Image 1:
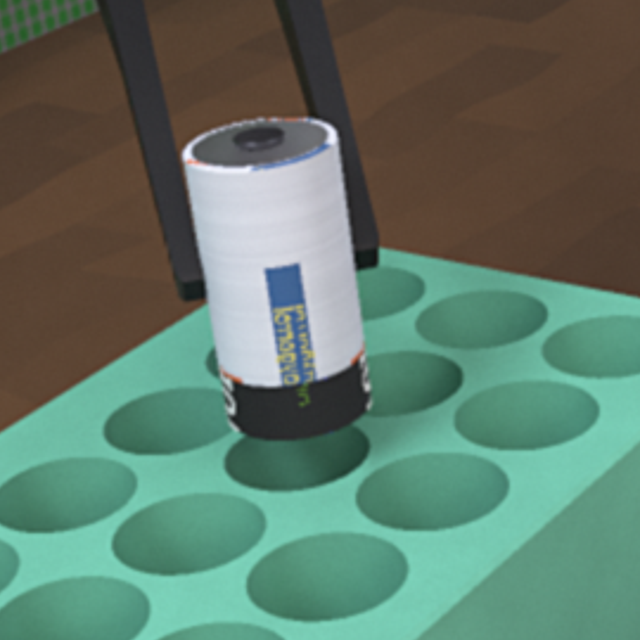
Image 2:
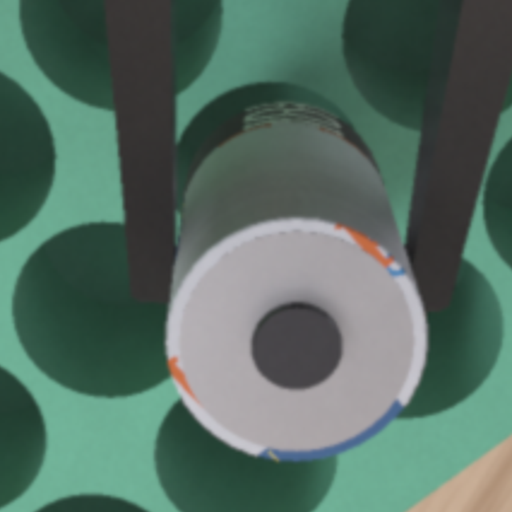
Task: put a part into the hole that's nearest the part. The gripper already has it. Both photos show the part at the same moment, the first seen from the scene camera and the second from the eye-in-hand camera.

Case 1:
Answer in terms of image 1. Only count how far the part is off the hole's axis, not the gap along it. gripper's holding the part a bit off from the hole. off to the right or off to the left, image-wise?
to the right

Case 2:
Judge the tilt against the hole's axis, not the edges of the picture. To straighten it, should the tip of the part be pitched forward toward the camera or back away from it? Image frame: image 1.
The tip should be pitched back away from the camera.

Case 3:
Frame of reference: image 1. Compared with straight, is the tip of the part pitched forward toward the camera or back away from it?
The tip is pitched forward toward the camera.

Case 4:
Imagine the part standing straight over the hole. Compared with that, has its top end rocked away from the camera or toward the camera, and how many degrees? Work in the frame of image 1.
Away from the camera, 2 degrees.
